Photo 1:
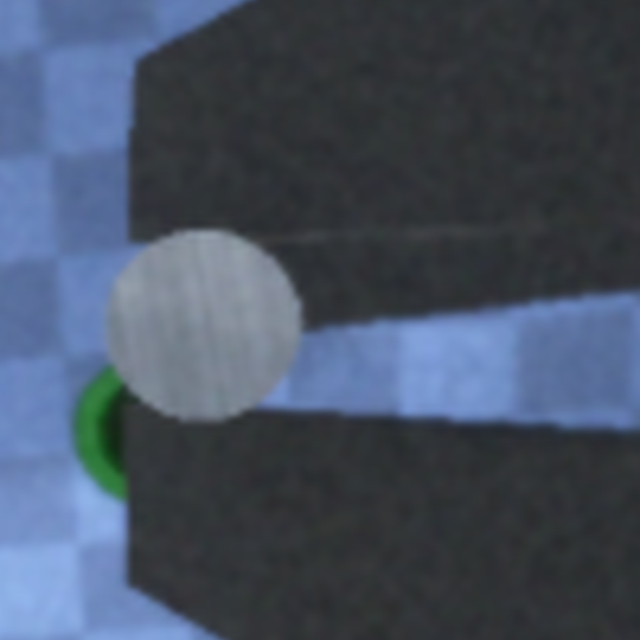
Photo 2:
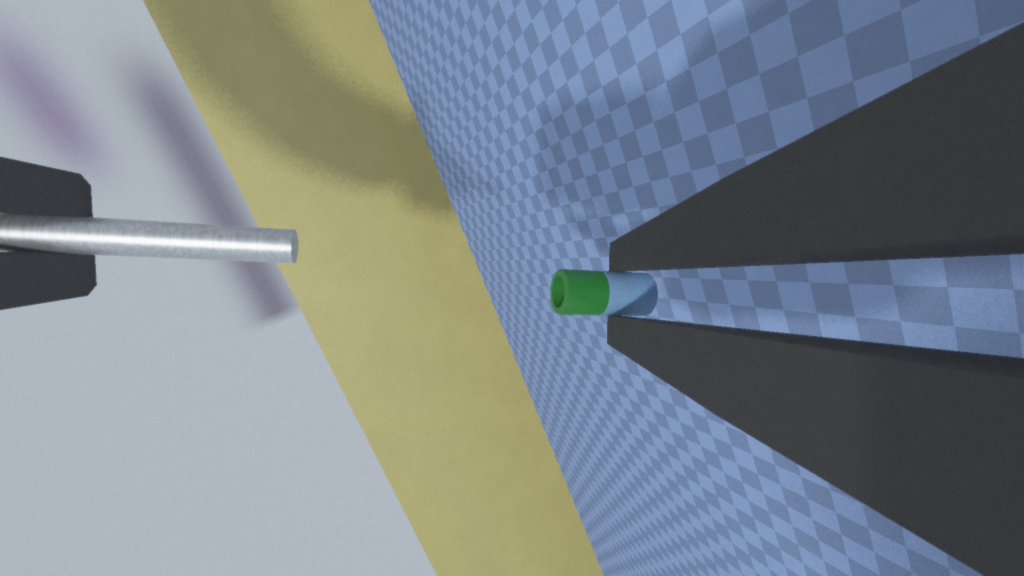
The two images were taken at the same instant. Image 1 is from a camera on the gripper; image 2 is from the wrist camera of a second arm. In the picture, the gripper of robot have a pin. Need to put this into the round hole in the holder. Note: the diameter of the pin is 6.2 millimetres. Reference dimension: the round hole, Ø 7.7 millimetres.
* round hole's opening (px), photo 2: [557, 291]
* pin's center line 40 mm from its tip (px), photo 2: [16, 232]

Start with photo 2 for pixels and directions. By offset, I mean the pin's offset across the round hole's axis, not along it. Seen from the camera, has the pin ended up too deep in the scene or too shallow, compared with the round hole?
Too shallow

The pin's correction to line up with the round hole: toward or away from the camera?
Away
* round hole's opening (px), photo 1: [151, 431]
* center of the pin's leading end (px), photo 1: [237, 321]
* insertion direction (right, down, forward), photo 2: [0.96, 0.03, 0.27]
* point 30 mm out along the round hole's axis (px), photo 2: [430, 287]
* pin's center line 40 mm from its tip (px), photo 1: [209, 324]
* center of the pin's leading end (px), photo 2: [294, 246]
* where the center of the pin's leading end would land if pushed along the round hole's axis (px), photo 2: [572, 261]

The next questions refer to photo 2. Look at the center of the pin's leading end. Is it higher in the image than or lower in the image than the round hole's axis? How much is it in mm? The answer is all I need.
higher, 7.2 mm

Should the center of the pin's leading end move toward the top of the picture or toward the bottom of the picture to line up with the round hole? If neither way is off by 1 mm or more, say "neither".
down
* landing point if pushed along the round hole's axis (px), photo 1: [256, 319]
